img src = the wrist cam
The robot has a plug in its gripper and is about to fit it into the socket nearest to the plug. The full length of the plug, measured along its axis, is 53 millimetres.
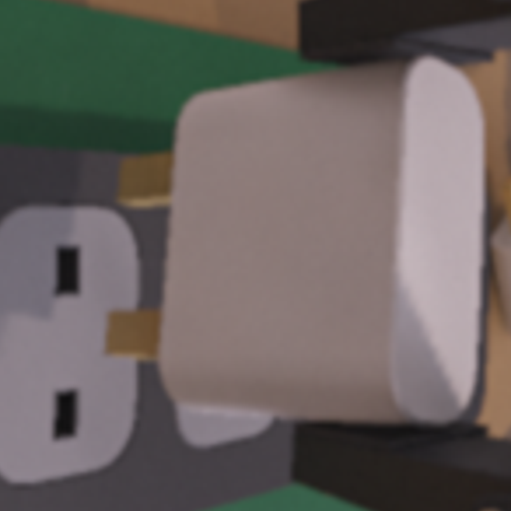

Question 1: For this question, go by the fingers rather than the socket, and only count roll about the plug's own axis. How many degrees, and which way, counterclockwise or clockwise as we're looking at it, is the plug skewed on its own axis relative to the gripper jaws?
10 degrees clockwise
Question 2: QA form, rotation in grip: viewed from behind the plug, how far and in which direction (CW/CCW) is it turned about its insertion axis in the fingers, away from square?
10° CW
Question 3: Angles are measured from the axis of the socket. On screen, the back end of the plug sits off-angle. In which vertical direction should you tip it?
Down
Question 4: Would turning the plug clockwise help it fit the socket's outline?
No.
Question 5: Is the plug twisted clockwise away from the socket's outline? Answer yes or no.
Yes
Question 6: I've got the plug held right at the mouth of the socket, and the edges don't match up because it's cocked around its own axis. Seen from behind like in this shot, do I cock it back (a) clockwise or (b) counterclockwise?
b
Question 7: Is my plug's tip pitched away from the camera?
Yes.
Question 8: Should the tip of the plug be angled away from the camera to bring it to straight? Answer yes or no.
no
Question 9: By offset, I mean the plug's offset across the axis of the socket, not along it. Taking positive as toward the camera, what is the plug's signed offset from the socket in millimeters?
+2 mm
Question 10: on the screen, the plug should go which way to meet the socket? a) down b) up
a
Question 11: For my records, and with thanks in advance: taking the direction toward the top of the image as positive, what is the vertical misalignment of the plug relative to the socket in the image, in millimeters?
+13 mm
